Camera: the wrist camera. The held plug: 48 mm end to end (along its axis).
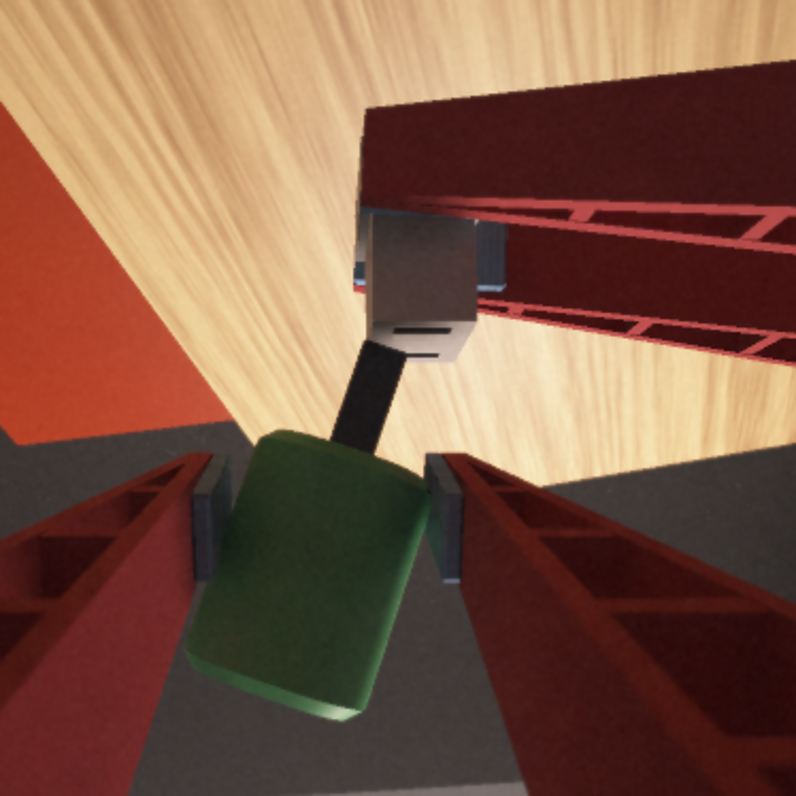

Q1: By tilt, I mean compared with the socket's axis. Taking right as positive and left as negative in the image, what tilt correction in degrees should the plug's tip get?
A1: -18.6°
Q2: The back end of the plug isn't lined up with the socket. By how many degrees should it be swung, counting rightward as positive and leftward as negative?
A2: +18.6°
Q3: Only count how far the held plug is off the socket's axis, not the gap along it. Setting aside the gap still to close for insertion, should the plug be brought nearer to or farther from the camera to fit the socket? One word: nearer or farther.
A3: nearer
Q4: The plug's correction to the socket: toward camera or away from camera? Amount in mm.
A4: Toward camera, 2.5 mm.
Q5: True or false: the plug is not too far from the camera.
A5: False
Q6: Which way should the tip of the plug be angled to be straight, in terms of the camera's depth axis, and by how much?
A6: Toward the camera, 2.6°
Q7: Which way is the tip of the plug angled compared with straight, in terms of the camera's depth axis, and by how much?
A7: Away from the camera, 2.6°
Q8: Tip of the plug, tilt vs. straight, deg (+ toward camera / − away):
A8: -2.6°
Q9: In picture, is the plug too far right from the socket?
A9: No
